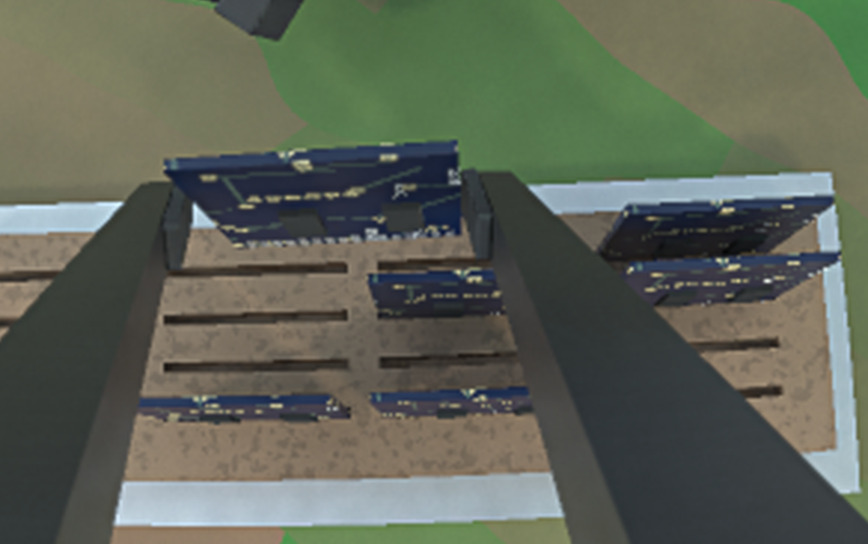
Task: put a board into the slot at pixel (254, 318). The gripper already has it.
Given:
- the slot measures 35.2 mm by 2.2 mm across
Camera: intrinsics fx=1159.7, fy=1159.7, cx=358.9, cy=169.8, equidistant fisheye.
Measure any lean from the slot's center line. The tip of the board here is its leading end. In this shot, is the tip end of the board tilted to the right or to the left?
It's tilted to the right.
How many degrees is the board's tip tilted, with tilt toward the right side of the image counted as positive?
1.8°
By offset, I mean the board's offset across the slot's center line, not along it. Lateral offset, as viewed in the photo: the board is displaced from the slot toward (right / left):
Right
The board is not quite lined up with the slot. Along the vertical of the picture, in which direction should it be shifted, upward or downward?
Downward
